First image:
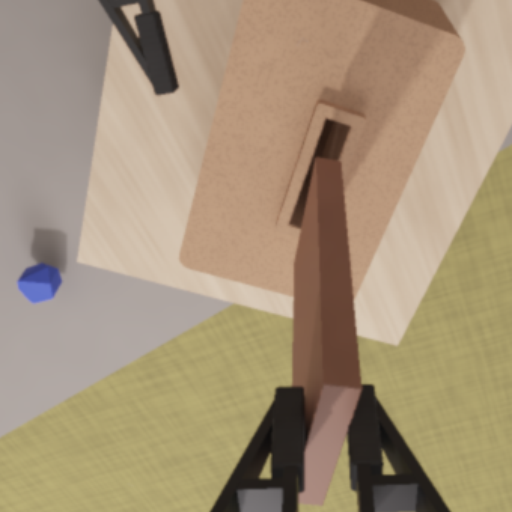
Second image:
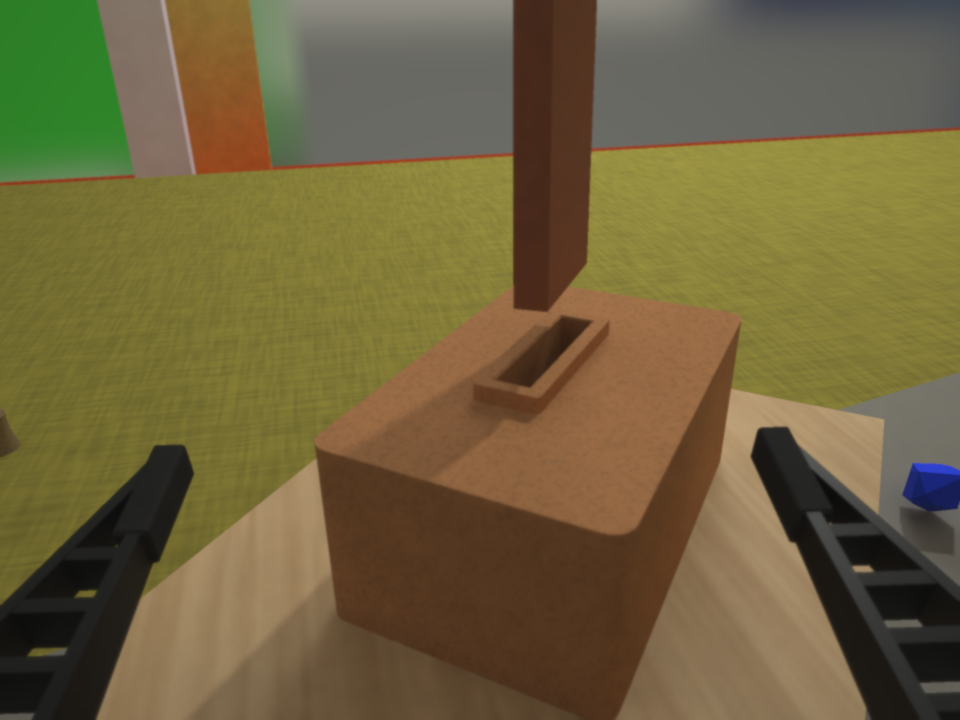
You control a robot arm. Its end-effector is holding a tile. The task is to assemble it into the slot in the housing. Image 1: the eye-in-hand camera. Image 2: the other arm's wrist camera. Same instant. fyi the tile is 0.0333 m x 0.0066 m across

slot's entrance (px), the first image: [318, 177]
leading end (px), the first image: [316, 214]
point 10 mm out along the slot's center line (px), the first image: [318, 194]
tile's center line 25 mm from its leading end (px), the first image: [317, 267]
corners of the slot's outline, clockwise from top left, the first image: [325, 118], [351, 126], [311, 231], [288, 224]
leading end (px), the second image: [553, 284]
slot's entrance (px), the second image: [547, 347]
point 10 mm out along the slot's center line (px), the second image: [548, 302]
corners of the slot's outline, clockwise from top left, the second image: [494, 378], [561, 315], [591, 321], [529, 386]
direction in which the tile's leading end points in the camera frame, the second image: [0.02, 0.92, 0.39]
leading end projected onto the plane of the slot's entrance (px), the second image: [551, 337]
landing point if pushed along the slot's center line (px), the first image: [316, 194]
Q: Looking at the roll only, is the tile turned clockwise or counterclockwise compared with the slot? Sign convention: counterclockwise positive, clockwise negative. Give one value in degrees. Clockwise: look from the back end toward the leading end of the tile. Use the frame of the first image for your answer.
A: 7
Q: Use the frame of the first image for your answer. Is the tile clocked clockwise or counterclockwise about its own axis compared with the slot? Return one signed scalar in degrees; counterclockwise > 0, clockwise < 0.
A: 7
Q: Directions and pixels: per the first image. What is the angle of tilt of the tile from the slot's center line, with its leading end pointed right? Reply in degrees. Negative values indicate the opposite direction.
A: -1
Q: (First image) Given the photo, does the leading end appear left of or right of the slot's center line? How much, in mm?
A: 0.7 mm left
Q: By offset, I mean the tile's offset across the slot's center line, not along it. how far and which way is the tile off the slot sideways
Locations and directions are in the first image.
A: 0.7 mm left
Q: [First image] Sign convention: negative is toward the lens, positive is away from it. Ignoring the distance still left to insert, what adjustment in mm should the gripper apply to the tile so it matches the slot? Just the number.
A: -5.0
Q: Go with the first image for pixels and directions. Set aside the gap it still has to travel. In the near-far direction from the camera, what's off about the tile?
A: It's too far from the camera.
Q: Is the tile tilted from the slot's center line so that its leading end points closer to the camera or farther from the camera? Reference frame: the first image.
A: closer
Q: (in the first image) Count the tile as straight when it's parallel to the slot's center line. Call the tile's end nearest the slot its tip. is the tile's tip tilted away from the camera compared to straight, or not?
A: no
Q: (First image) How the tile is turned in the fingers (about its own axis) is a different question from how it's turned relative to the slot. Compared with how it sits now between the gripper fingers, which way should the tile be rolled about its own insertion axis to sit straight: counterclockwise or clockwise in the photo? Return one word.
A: counterclockwise
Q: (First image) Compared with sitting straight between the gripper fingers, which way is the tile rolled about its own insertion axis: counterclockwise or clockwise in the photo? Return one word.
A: clockwise
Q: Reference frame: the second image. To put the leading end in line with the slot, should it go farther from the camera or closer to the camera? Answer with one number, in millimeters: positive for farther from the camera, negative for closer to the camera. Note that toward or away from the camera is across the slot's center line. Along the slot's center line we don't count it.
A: -5.0
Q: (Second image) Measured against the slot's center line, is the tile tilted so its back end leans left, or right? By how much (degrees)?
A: 0 degrees
